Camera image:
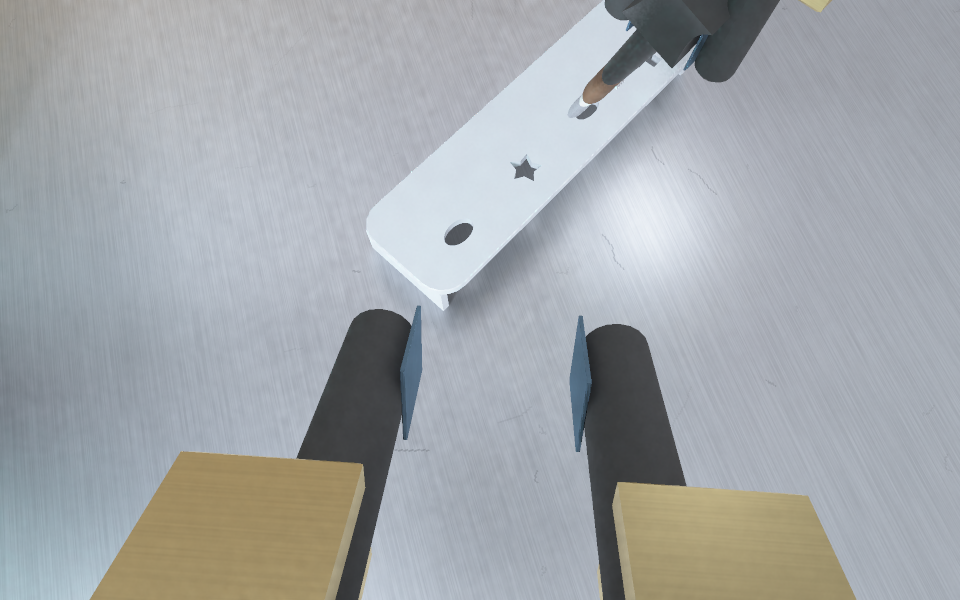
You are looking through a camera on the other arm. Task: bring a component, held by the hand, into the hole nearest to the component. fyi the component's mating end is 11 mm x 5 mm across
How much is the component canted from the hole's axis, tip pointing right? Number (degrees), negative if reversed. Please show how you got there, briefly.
Tip at (575, 110)
50 mm back along its center line: (640, 46)
If it were straight, that would be at (596, 10)
The difference has a component of 51.2 px right
At about 3.2 px/mm, that's 51.2 / 3.2 = 16.0 mm
Its rear end leans asin(16.0 / 50) = 19° that way, so its tip points left
Answer: -19
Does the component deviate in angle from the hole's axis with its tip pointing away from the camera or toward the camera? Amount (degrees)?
Away, 9°
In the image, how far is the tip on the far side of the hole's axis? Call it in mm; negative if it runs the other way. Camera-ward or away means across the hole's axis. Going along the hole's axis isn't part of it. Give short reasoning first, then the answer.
Tip at (575, 110), hole at (587, 109)
Gap along the axis ≈ 7.8 mm
Pushed straight in, it lands at (572, 122)
Its miss has a component of 16.2 px toward the camera
Scale that way ≈ 2.06 px/mm
Offset = 16.2 / 2.06 = 7.9 mm
Answer: -7.9
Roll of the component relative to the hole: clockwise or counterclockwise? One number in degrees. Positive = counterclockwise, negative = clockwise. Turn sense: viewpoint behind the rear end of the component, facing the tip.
1
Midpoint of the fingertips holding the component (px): (667, 39)
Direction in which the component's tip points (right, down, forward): [-0.27, 0.11, 0.96]
